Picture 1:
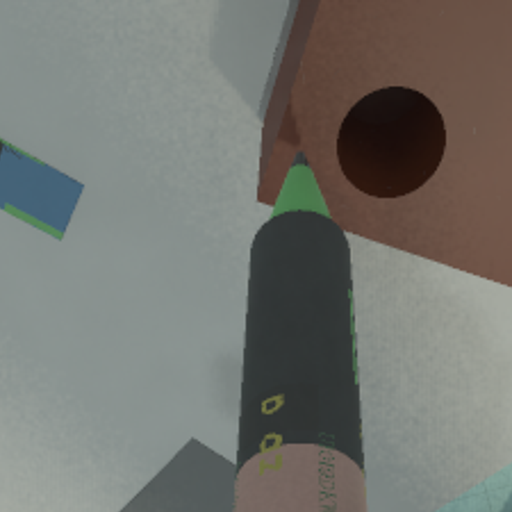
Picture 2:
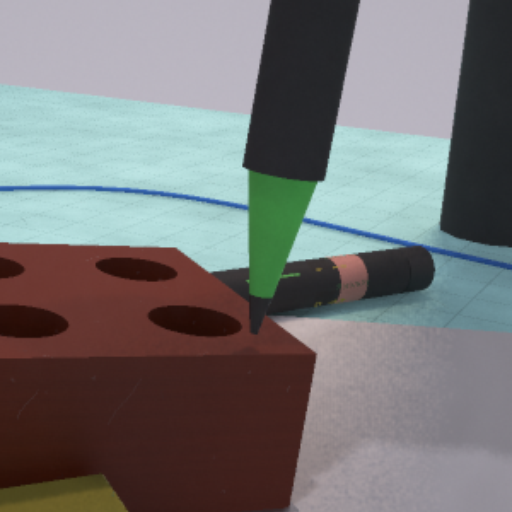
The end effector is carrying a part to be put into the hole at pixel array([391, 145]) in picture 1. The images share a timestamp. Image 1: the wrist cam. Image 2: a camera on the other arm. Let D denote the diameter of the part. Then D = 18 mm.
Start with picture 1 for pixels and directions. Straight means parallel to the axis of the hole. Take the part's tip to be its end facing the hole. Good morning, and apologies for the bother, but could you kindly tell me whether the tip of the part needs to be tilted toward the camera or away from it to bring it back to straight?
Away

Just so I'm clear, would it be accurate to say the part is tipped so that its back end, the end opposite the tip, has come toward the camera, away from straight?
No

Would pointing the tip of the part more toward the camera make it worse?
Yes

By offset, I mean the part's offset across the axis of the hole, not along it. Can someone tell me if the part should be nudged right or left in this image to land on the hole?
It should be nudged right.

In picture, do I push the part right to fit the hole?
Yes

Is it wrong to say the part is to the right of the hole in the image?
Yes
